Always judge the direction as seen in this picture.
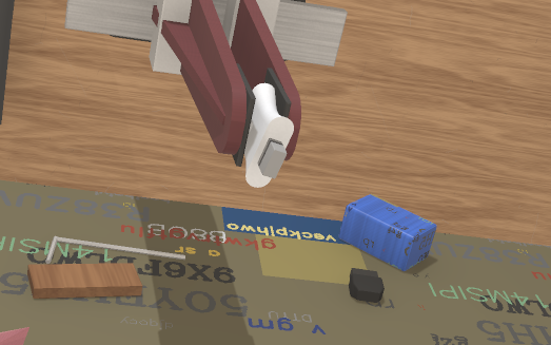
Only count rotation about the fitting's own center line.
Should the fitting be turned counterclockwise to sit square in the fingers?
Yes
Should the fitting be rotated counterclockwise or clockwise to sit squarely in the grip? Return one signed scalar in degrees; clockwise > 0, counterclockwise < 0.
-12.1
